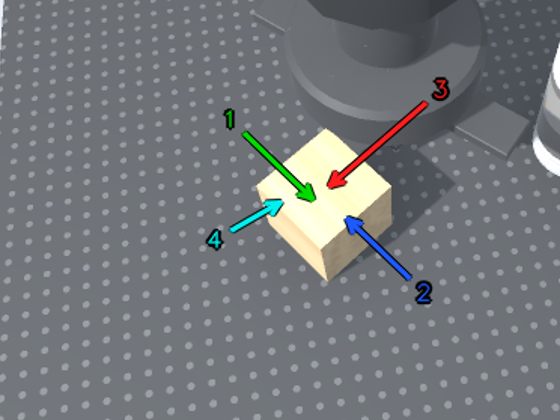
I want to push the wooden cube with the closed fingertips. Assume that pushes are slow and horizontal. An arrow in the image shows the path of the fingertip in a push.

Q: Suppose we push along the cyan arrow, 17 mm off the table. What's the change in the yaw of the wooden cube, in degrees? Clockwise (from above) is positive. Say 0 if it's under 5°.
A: 12
